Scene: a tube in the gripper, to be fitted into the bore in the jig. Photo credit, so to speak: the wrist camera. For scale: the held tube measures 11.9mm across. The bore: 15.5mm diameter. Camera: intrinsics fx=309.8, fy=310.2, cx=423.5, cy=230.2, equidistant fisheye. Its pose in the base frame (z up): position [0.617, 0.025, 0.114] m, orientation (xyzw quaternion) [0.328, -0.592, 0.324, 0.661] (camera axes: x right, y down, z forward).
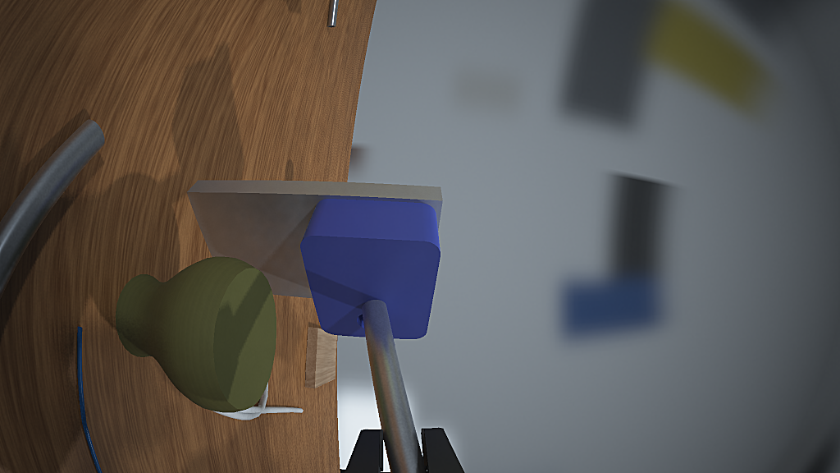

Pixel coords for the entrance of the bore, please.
(371, 321)
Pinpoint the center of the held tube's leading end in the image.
(374, 308)
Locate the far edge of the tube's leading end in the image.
(373, 316)
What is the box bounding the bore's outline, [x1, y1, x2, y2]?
[356, 313, 386, 329]
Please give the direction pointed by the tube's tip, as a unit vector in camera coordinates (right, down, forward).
[-0.24, -0.56, 0.79]
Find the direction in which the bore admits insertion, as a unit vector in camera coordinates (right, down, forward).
[-0.03, -0.63, 0.78]
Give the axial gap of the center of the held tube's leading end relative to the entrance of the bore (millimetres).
1.4 mm
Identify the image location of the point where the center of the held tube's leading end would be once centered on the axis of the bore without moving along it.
(371, 324)
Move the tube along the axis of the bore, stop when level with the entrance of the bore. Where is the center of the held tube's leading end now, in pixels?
(374, 305)
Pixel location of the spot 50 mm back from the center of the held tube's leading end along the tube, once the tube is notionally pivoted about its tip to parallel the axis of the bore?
(366, 408)
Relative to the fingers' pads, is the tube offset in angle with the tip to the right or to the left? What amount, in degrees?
Left, 10 deg
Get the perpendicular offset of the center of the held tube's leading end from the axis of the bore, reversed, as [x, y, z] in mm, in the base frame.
[-13.9, -0.9, -1.8]
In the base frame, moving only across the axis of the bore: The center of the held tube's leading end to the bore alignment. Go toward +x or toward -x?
-x
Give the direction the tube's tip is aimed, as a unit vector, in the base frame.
[-0.01, -0.98, -0.20]
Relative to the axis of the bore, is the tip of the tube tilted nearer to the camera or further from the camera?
Further
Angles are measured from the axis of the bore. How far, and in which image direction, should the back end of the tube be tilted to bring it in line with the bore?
11° to the left
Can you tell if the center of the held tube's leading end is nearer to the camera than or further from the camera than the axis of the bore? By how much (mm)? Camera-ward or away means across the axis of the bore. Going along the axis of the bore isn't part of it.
Nearer, 14.1 mm
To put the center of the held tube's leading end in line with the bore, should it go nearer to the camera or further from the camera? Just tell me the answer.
Further
